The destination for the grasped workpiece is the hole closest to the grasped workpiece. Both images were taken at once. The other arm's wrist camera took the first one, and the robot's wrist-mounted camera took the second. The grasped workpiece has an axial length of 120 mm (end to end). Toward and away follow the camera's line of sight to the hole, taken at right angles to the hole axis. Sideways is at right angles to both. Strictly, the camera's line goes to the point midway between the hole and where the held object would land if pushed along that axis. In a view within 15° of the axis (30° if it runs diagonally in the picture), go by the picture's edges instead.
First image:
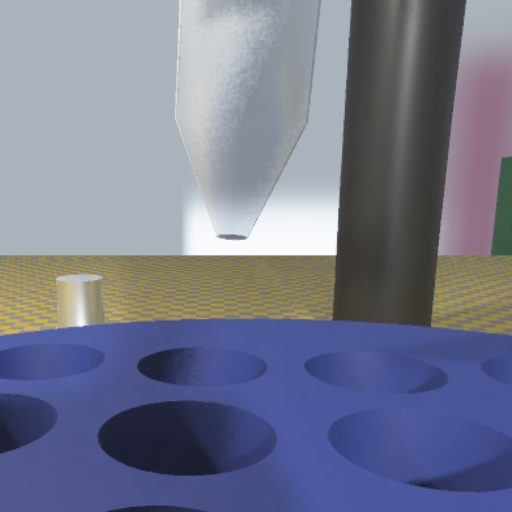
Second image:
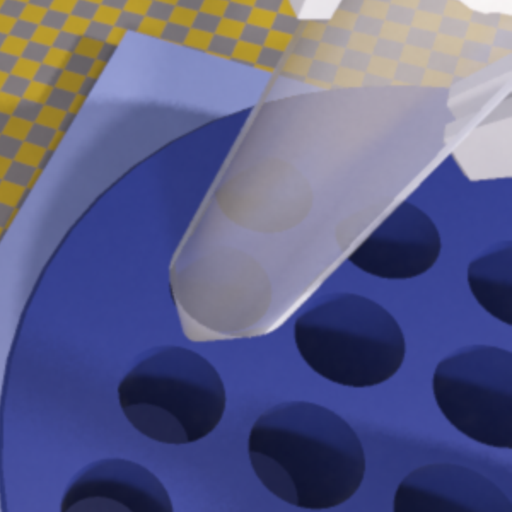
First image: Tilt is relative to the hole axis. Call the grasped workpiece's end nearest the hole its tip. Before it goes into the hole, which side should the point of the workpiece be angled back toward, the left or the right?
It should be angled back toward the right.
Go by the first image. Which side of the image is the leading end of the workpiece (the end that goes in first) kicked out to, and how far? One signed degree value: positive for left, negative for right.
3°
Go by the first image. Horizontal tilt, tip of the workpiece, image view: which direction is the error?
Left
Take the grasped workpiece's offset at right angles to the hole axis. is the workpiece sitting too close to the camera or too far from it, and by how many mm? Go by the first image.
too far from the camera, 1.3 mm
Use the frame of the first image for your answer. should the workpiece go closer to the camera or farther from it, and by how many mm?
closer to the camera, 1.3 mm
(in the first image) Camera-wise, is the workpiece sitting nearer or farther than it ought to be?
farther
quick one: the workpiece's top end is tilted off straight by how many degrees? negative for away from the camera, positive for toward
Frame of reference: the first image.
+5°
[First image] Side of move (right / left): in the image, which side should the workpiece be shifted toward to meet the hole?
Left
